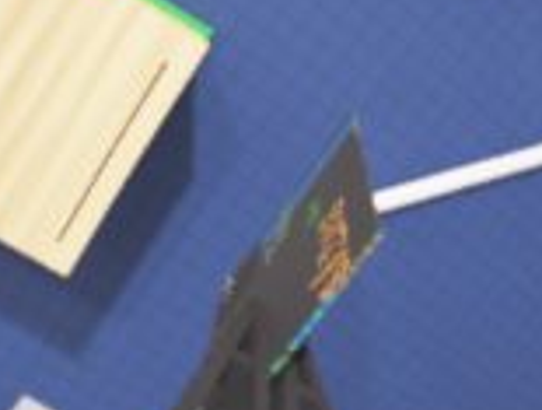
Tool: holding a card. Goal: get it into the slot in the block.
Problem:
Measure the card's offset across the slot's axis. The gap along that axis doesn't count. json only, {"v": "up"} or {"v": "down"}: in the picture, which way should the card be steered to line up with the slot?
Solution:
{"v": "up"}
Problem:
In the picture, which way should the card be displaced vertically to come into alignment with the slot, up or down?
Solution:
Up
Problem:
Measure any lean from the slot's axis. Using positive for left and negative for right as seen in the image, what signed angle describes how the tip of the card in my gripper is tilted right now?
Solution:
-10.5°
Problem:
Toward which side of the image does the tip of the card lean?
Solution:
Right
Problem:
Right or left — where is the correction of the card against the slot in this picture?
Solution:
Left
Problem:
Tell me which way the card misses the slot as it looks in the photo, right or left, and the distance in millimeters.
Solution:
Right, 42.2 millimeters
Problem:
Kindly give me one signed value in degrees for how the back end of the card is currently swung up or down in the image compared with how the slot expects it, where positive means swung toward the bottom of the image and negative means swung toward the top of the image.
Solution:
+2.0°
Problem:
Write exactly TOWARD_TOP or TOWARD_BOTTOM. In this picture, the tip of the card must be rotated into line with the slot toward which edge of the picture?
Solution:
TOWARD_BOTTOM
